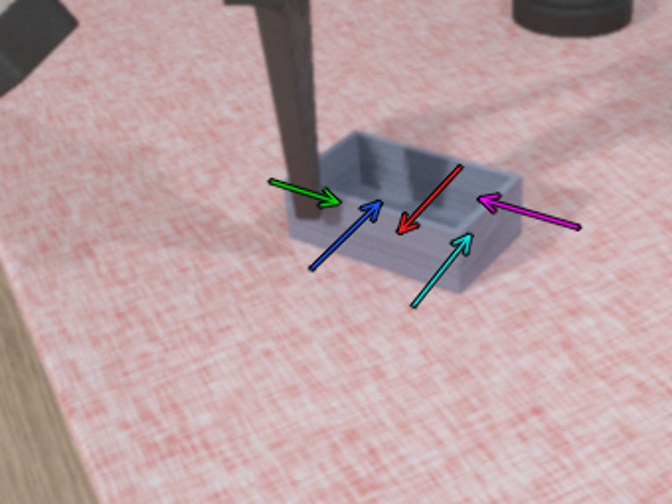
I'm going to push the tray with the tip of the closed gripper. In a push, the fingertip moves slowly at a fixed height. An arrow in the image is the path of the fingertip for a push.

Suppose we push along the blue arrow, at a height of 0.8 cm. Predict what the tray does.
It slides, and turns clockwise by about 35° (seen from above).
